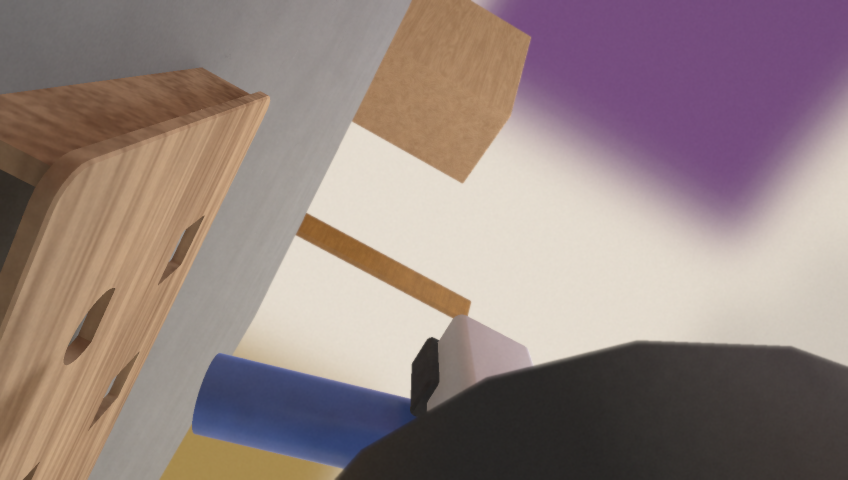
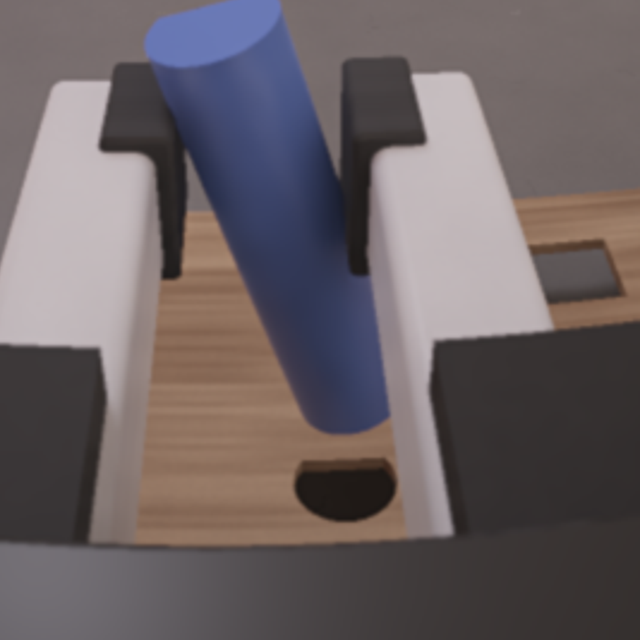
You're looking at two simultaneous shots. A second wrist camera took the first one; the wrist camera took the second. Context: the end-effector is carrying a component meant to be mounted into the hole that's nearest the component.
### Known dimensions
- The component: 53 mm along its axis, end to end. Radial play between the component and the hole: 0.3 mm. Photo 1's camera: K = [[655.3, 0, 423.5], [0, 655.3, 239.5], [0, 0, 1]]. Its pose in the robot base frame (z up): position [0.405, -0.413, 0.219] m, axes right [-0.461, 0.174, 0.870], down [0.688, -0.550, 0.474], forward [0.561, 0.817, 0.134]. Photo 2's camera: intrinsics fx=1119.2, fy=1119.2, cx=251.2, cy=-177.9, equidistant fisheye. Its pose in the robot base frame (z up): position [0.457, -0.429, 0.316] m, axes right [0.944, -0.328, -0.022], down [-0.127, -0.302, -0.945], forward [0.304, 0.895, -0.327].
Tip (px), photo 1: (208, 392)
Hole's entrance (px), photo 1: (91, 325)
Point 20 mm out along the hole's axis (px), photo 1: (206, 382)
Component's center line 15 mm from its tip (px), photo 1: (299, 414)
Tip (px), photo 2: (352, 392)
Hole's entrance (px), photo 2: (345, 482)
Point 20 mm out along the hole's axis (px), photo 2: (350, 384)
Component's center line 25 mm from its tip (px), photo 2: (295, 246)
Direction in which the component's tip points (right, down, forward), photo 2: [0.29, 0.90, 0.33]
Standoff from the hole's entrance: 21.2 mm
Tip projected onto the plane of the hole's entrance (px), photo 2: (346, 496)
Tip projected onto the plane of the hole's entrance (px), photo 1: (83, 332)

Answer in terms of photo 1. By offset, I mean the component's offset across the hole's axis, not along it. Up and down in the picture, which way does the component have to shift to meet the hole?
Up

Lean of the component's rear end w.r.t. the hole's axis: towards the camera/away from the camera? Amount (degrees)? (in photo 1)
9.9° towards

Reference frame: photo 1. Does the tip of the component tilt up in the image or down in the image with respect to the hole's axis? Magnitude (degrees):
11.9° down

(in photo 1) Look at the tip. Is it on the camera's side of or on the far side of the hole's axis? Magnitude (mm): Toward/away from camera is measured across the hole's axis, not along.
1.9 mm to the camera's side
